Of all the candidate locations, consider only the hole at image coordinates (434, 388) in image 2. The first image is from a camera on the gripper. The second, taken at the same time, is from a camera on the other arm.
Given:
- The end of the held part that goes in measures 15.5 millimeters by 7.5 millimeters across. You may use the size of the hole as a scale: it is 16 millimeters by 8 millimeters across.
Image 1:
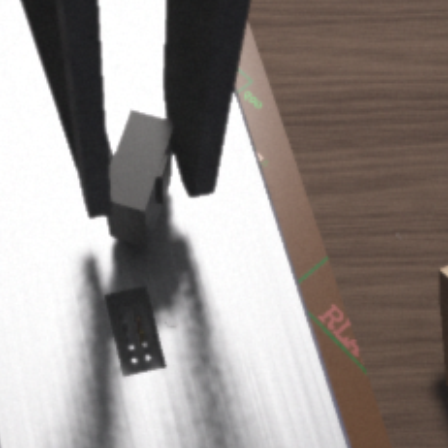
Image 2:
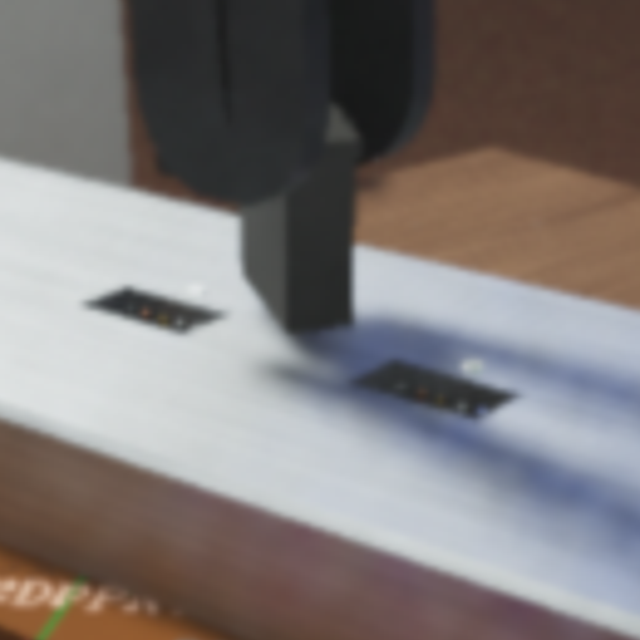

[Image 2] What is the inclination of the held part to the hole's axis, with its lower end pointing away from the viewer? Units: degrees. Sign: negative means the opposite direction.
5
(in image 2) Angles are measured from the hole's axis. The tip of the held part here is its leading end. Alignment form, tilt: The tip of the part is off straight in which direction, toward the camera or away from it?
The tip is off straight by 5° away from the camera.
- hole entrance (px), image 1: (135, 330)
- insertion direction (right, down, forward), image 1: [0.00, 0.40, 0.92]
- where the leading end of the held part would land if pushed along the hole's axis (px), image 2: (296, 321)
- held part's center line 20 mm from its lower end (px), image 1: (137, 161)
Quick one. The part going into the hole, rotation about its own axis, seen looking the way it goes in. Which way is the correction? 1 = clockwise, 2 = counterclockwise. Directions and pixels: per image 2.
2
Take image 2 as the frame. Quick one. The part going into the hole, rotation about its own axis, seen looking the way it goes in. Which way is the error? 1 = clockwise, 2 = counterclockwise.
1
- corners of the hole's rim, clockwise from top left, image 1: (104, 294), (146, 285), (167, 367), (123, 377)
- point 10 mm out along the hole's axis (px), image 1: (134, 311)
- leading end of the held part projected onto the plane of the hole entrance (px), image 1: (141, 210)
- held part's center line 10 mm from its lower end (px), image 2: (295, 215)
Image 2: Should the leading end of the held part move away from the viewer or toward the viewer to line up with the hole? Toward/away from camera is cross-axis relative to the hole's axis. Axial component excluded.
toward
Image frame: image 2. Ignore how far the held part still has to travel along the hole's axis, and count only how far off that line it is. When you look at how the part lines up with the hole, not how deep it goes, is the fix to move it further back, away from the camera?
No
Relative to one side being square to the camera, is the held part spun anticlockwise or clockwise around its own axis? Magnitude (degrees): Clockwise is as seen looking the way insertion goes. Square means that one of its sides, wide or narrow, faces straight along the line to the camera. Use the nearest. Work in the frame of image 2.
anticlockwise, 19°
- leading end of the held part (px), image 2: (295, 301)
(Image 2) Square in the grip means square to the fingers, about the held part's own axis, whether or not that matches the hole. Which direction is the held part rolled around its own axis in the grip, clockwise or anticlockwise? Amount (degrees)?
clockwise, 31°
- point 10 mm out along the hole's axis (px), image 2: (434, 293)
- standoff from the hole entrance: 2.2 mm
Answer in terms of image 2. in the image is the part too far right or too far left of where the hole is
too far left
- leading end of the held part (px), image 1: (141, 205)
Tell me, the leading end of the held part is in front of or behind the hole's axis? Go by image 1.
behind
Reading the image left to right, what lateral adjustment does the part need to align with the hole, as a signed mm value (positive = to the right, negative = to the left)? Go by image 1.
-1.2 mm
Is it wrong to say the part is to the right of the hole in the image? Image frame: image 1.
No
